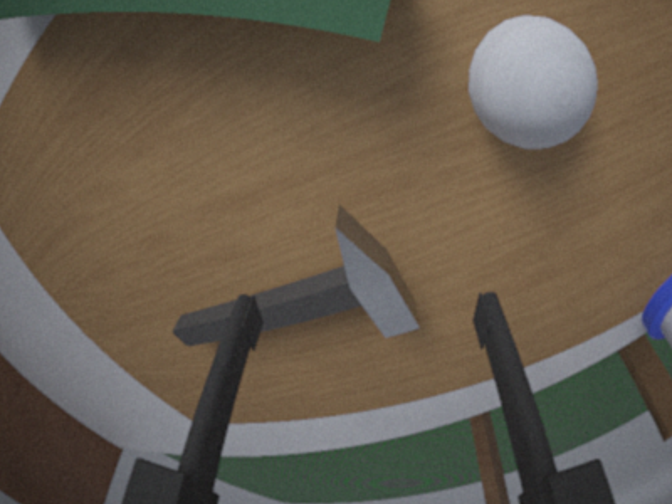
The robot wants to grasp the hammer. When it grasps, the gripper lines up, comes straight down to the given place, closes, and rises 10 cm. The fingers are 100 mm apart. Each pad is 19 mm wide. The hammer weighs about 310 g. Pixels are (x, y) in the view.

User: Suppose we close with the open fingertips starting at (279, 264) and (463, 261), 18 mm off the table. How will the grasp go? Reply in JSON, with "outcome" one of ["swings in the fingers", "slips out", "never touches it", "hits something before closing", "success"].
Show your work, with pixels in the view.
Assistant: Way in: clear.
The fingers overlap it by 5 mm from their tips.
Width at the pads: 24 mm
Once gripped, the pads press on it about 10° from head-on.
Weight: about 310 g
Center of mass: (364, 288), 24 mm horizontally from the middle of where it's gripped
The pads can hold that.
Answer: {"outcome": "success"}
